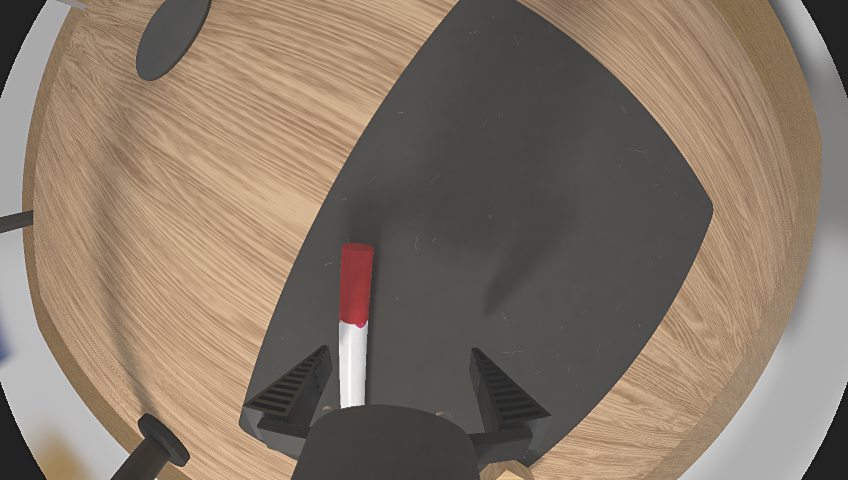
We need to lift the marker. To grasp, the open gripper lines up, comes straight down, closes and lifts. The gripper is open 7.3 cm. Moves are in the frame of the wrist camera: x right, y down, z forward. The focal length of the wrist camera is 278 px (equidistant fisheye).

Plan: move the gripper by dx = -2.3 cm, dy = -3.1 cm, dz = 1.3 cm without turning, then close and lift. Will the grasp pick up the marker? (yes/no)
yes

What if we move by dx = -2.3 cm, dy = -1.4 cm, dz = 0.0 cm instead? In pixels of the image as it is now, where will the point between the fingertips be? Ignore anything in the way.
[354, 334]
